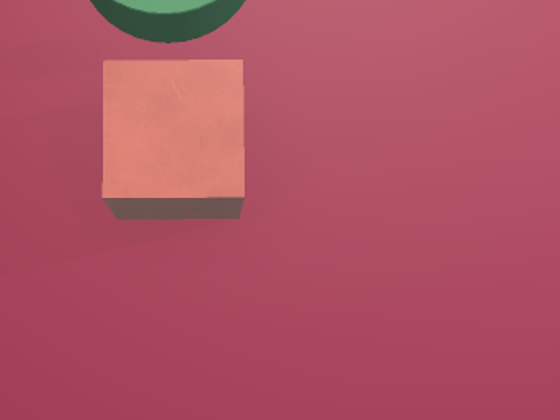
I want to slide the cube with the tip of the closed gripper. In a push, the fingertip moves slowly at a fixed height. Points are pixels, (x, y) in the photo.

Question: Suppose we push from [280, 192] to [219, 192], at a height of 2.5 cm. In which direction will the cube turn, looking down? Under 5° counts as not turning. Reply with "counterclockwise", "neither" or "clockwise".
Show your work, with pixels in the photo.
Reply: In the photo, it goes mostly left.
The center of mass is at [175, 144].
The push's line passes below the center of mass.
Pushing left, below the center of mass, turns it clockwise.
Answer: clockwise
